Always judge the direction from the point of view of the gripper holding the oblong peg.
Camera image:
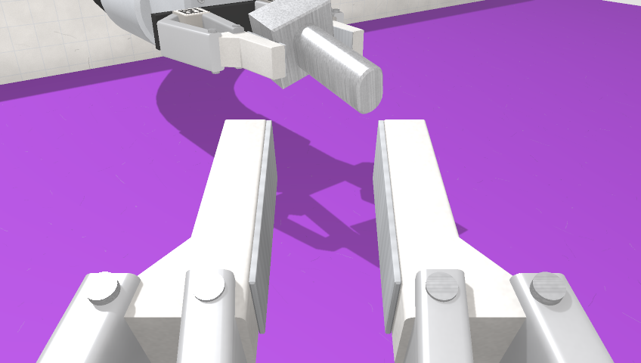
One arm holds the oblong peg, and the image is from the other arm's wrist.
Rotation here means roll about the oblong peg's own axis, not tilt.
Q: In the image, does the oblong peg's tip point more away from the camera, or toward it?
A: toward

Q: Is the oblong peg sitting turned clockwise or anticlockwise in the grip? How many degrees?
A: clockwise, 18 degrees

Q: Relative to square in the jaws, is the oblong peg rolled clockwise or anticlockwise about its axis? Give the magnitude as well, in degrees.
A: clockwise, 18 degrees
